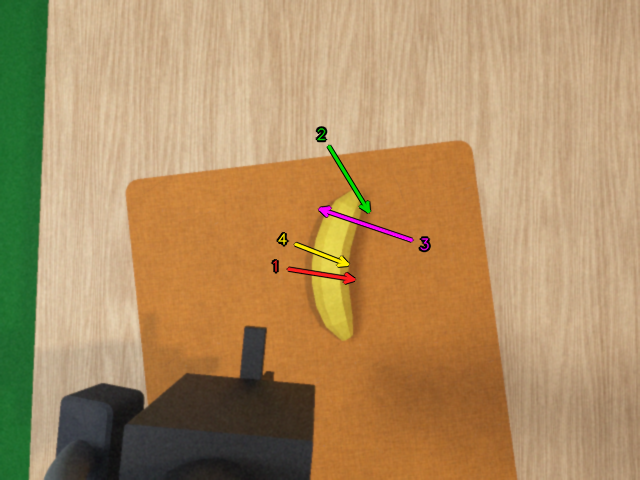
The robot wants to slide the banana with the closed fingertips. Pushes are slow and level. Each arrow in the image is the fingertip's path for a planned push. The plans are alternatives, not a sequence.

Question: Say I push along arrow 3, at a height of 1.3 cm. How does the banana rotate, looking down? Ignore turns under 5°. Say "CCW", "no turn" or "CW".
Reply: CCW

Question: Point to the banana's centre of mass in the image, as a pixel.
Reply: (335, 263)

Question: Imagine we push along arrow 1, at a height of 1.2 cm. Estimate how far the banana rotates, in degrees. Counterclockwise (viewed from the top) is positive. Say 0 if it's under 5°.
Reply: 31
